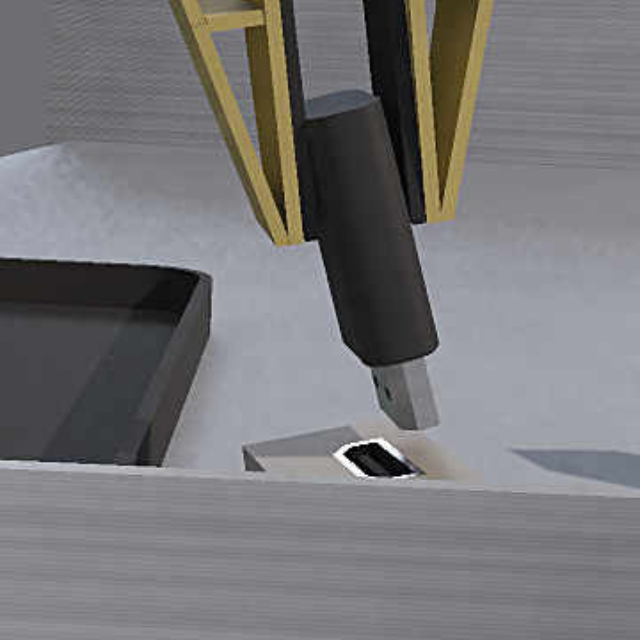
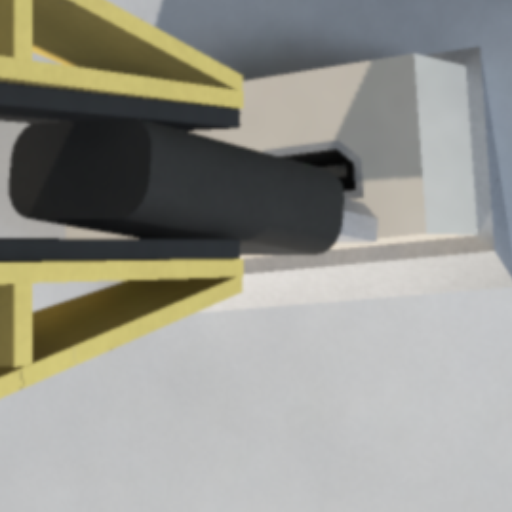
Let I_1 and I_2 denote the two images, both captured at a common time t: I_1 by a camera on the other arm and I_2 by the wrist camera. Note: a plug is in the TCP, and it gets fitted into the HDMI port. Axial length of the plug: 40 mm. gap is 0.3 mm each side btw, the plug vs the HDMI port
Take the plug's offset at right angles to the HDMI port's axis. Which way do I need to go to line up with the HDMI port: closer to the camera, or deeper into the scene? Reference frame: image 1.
Closer to the camera.
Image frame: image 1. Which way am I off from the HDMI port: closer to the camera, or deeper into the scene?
Deeper into the scene.
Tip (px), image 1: (407, 415)
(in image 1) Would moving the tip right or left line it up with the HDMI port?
Left
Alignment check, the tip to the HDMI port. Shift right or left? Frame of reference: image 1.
Left
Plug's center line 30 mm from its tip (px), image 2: (151, 184)
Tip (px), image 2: (328, 223)
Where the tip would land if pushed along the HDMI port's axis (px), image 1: (410, 440)
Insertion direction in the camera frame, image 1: [0.16, 0.98, 0.13]
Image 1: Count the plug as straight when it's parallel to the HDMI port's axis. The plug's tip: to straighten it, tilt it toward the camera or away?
Toward, by 2.0°.
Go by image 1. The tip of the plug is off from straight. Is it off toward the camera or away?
away
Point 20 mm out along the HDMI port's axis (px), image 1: (352, 299)
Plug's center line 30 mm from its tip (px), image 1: (350, 182)
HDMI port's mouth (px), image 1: (374, 461)
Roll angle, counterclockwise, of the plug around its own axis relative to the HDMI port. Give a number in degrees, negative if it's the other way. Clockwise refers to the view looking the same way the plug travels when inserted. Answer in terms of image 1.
-4.9
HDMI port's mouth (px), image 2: (303, 174)
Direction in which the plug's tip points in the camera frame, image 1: [0.26, 0.95, 0.15]
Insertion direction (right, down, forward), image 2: [0.43, 0.01, 0.90]
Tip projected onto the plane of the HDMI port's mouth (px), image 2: (343, 223)
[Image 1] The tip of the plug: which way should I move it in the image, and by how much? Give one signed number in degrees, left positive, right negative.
5.7°
